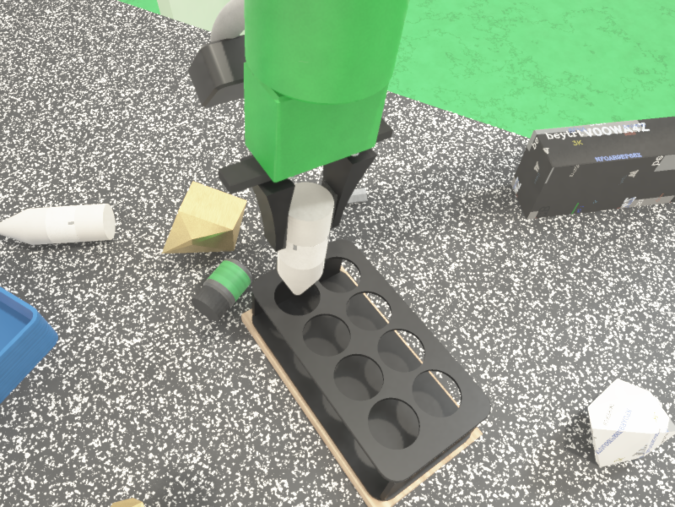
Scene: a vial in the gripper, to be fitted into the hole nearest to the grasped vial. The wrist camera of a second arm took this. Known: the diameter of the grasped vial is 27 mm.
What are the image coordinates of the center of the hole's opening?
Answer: (297, 295)

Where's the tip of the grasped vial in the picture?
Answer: (297, 290)

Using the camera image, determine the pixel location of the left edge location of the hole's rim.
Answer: (274, 293)

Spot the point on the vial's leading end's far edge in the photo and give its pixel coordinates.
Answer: (298, 285)

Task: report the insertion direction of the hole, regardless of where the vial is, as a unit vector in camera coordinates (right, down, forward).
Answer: [-0.12, 0.62, 0.78]

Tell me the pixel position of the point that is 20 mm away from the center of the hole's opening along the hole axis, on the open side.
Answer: (299, 277)

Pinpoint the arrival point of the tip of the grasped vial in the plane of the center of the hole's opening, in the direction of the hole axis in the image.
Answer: (297, 294)

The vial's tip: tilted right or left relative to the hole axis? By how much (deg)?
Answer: Left, 0.1°

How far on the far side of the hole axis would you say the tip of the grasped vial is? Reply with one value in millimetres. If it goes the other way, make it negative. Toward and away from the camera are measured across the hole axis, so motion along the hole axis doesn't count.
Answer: +0.9

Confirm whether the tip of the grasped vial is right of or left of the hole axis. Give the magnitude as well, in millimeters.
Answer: Left, 0.2 mm
